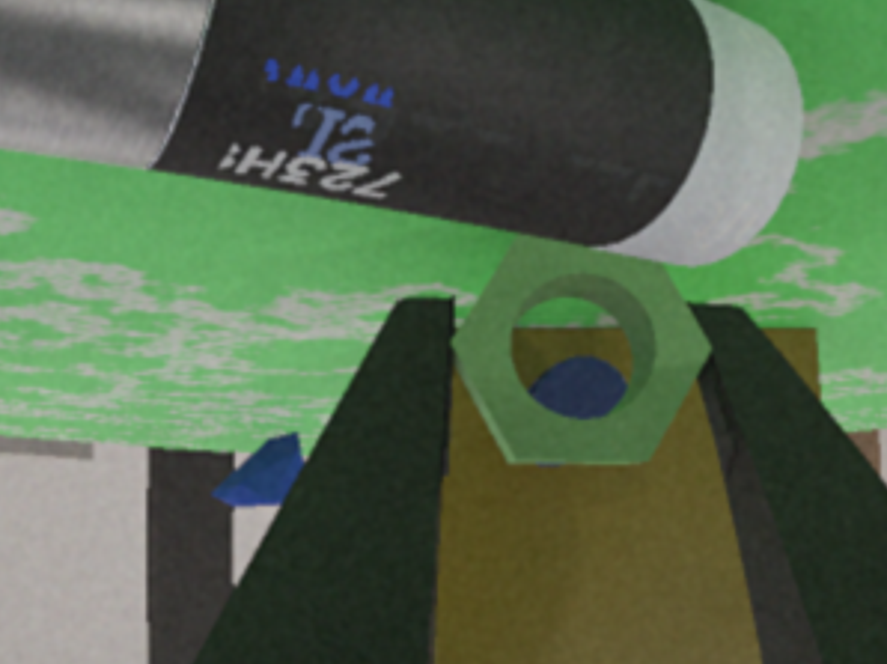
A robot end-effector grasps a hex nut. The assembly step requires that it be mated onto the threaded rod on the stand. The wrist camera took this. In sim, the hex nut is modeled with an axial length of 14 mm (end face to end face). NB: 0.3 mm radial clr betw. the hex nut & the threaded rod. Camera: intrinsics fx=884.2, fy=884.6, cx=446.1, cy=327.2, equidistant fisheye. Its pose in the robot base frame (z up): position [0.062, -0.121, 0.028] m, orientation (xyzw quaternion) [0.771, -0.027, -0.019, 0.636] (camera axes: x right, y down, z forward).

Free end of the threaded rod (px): [584, 405]
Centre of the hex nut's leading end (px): [568, 361]
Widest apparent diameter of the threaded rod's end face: 95 px
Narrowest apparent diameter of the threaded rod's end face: 93 px
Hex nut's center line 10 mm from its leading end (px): [579, 350]
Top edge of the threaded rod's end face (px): [583, 358]
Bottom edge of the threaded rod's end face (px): [585, 453]
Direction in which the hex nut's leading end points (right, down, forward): [0.01, 0.17, 0.98]
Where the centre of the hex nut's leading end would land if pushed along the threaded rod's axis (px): [544, 384]

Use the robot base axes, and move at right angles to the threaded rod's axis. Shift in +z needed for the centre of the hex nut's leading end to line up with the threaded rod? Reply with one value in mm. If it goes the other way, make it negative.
3.4

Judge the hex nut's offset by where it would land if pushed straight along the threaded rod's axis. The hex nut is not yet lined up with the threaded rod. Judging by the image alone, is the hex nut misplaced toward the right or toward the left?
Toward the left

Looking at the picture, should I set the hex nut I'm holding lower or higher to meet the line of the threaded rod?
lower

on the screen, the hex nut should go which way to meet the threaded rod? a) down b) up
a

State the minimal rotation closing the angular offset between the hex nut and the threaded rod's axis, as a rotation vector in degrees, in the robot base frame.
[-1, 0, -2]

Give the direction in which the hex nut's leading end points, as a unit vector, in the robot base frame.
[-0.06, -1.00, -0.02]
